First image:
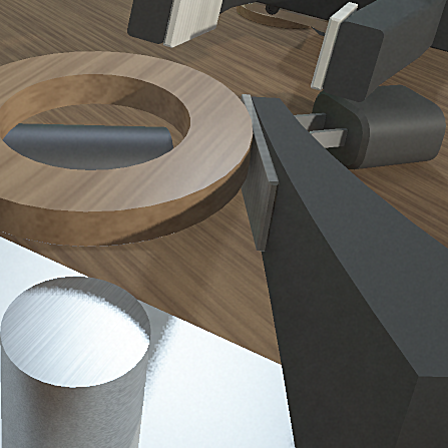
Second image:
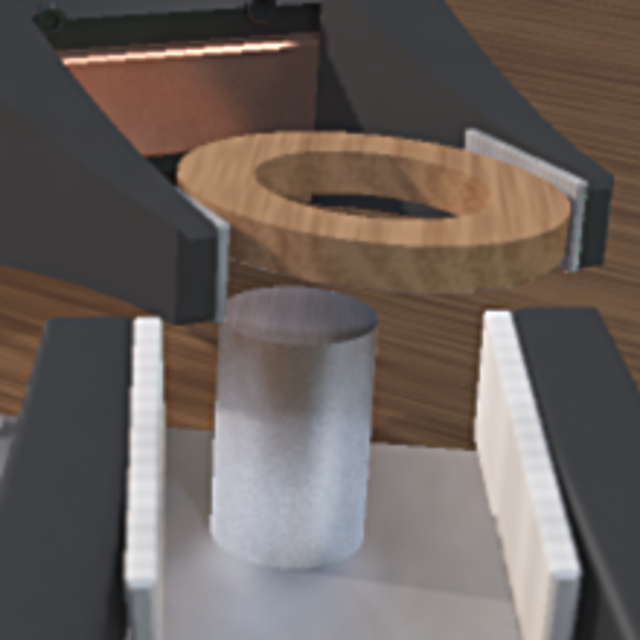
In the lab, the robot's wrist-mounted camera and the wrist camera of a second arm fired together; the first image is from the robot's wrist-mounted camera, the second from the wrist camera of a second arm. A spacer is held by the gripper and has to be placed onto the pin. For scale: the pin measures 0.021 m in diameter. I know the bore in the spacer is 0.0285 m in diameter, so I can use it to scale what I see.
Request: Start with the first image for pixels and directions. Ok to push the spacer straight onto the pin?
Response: No. Swing the spacer's tail end 3° to the right, pivoting on its leading end. Move the spacer 18.1 mm toward the viewer. Then guide it straight on.
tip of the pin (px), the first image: (76, 326)
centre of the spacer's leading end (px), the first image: (94, 148)
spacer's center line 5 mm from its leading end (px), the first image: (93, 119)
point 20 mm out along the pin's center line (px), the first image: (81, 210)
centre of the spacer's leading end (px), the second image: (368, 227)
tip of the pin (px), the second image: (298, 314)
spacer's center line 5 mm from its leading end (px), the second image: (372, 187)
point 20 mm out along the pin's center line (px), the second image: (306, 169)
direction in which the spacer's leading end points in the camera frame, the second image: [-0.08, 0.94, 0.32]
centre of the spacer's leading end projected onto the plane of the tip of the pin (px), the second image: (358, 366)
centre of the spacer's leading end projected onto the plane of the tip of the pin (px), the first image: (88, 244)
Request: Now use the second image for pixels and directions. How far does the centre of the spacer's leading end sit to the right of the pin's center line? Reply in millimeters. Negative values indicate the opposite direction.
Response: 8.0
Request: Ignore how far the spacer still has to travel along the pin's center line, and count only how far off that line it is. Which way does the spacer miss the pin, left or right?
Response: right
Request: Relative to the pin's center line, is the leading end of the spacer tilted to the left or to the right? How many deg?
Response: left, 2°
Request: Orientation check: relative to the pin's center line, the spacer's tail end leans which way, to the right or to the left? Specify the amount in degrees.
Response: right, 2°
